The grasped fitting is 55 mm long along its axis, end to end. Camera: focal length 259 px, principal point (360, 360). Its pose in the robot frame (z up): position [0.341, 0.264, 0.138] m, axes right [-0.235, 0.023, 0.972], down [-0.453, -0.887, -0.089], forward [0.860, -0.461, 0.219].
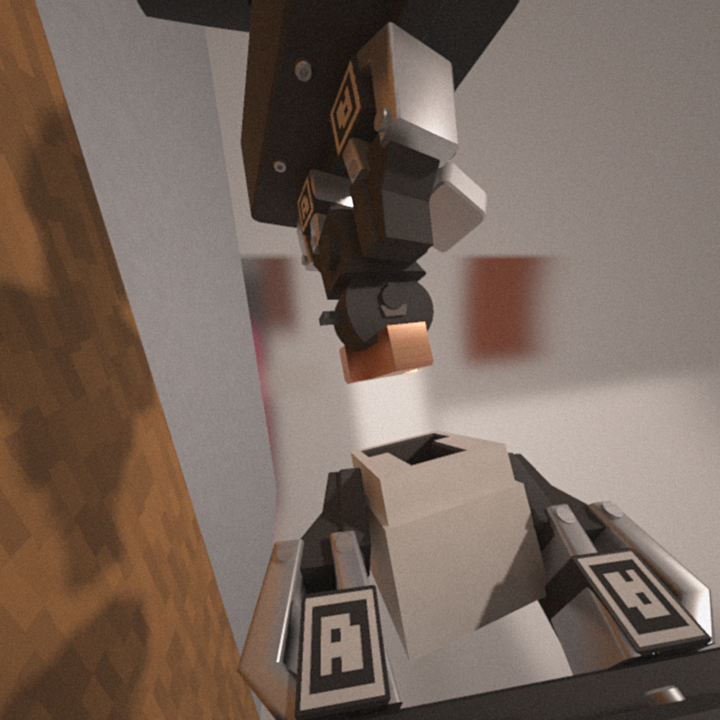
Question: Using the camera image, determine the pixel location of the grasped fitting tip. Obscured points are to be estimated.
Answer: (394, 374)
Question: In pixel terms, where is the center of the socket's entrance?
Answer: (415, 448)
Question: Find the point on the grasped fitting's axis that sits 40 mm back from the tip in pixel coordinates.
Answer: (372, 269)
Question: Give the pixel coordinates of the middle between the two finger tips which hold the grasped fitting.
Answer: (372, 276)
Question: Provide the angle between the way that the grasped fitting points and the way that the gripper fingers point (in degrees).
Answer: 1 deg
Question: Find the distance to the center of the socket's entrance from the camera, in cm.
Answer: 10.3 cm
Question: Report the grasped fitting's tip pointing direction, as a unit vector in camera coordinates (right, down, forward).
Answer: [0.19, 0.97, -0.13]
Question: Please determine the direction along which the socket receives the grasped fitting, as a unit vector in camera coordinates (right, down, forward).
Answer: [0.18, 0.98, -0.12]
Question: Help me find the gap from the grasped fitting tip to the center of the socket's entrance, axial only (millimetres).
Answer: 28 mm
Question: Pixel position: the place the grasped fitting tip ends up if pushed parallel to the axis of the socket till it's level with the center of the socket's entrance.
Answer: (411, 454)
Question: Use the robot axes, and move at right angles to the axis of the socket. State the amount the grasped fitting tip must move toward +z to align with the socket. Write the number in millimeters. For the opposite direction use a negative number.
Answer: +5
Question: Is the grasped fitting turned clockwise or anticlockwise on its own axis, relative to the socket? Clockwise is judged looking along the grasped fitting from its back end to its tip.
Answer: Anticlockwise
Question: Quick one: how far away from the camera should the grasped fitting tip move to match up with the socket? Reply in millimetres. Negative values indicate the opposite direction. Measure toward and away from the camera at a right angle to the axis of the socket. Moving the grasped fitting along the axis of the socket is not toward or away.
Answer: +7
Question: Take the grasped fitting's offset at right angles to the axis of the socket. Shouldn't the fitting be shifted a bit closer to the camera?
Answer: No
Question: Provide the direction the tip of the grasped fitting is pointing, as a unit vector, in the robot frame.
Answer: [-0.59, -0.80, 0.07]
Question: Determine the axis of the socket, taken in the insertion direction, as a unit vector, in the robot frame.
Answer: [-0.59, -0.81, 0.07]
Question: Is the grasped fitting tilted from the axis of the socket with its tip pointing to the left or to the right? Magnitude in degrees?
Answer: 0 deg
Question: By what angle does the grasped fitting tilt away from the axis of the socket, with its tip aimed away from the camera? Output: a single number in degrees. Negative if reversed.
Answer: 0
